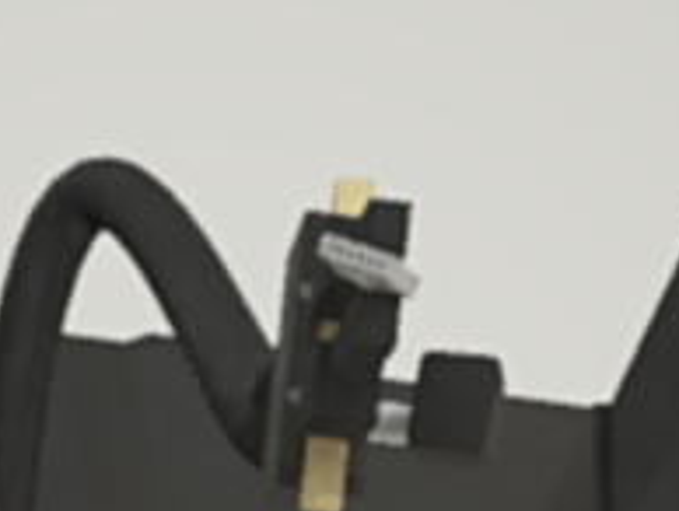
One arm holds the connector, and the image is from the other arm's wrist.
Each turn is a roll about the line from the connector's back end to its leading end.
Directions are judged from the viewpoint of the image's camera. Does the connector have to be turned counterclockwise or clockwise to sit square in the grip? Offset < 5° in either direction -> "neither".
Counterclockwise

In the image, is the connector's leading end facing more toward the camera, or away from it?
Toward

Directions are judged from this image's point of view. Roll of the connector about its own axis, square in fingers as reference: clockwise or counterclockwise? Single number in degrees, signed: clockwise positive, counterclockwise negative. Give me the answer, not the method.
20

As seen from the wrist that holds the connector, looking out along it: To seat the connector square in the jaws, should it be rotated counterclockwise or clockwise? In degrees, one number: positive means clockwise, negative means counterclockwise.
20

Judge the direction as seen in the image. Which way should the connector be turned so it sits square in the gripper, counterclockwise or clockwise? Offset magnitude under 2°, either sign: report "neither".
Counterclockwise
